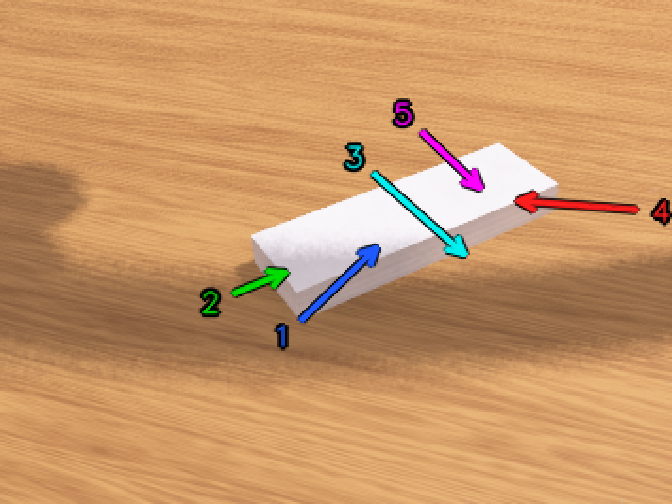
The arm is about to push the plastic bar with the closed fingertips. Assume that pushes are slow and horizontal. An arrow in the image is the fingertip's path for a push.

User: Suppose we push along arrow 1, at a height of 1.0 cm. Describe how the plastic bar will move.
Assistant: It slides, and turns clockwise by about 15° (seen from above).
